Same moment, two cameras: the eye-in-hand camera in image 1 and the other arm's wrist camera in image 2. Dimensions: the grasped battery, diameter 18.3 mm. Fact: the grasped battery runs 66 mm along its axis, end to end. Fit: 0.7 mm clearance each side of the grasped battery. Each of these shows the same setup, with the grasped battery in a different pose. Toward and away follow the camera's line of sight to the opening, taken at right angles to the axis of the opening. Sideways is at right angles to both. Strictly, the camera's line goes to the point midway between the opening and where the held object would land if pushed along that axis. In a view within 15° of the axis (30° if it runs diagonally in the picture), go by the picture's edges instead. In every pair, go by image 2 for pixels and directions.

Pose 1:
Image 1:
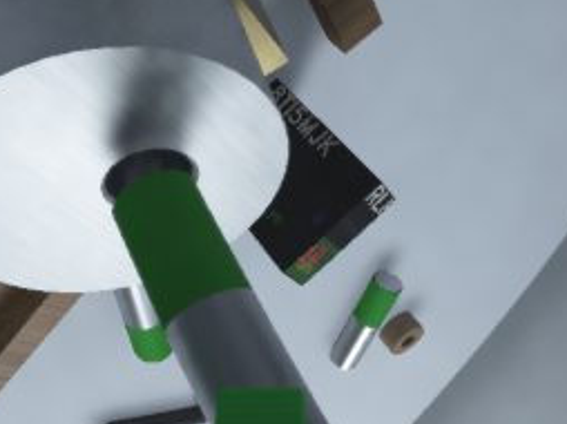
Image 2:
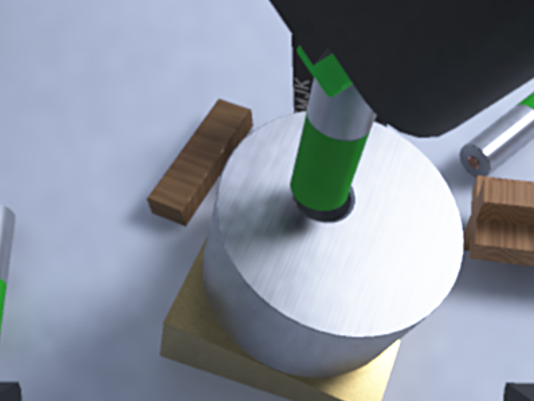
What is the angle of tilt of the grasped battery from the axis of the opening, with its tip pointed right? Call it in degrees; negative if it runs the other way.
+7

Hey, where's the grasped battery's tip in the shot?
(318, 189)

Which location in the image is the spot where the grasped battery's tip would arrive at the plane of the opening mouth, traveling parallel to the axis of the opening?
(311, 203)

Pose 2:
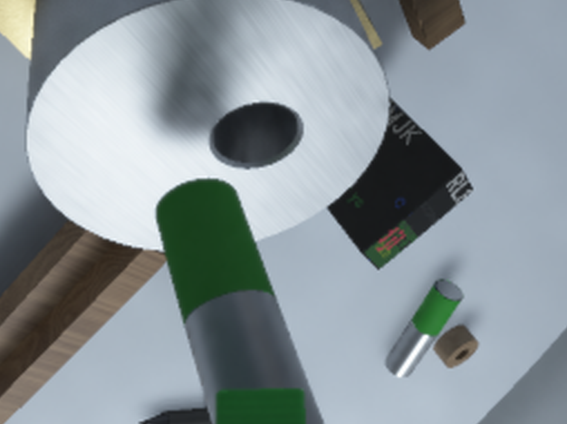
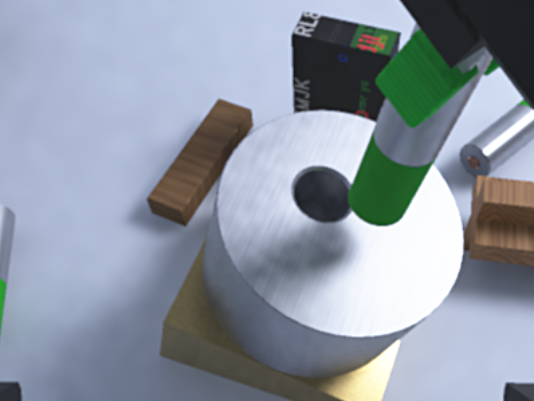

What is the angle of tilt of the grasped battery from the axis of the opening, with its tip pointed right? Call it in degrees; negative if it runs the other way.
+6

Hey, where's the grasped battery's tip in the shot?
(377, 202)

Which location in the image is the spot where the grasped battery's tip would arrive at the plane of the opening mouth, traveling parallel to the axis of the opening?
(361, 225)

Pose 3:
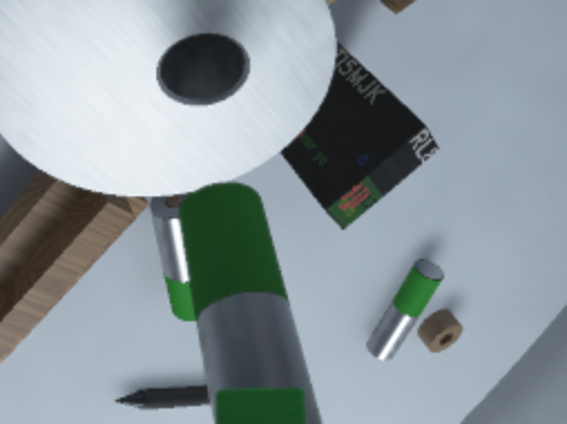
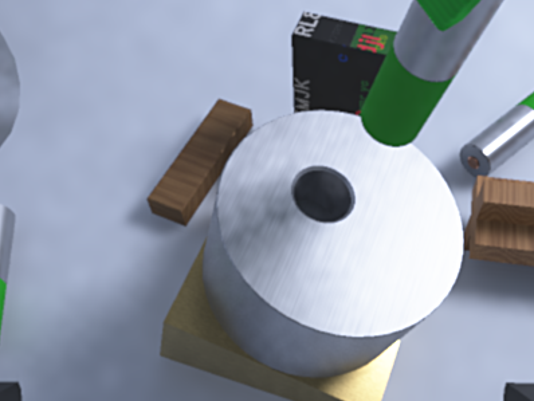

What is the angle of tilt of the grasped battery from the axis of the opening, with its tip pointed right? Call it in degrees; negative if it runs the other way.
+1

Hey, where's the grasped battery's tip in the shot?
(389, 121)

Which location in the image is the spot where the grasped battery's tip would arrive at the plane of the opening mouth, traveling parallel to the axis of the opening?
(358, 174)

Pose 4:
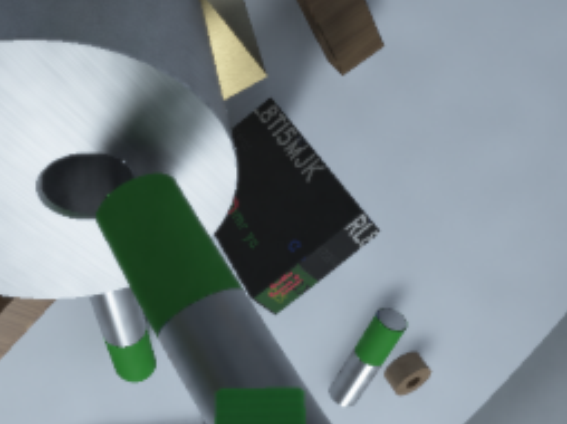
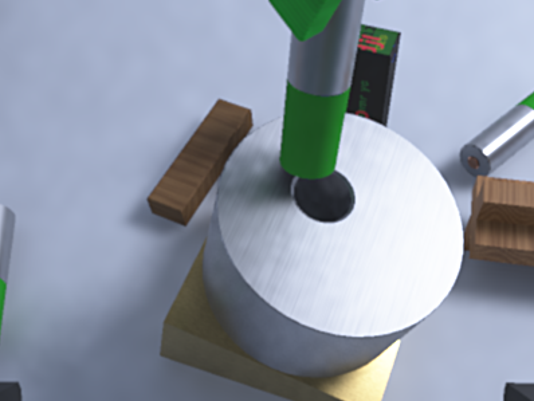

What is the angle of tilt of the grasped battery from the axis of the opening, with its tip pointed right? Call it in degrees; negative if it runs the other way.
+14

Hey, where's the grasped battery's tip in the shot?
(307, 162)

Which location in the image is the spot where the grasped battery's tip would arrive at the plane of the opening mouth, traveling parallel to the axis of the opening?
(303, 172)
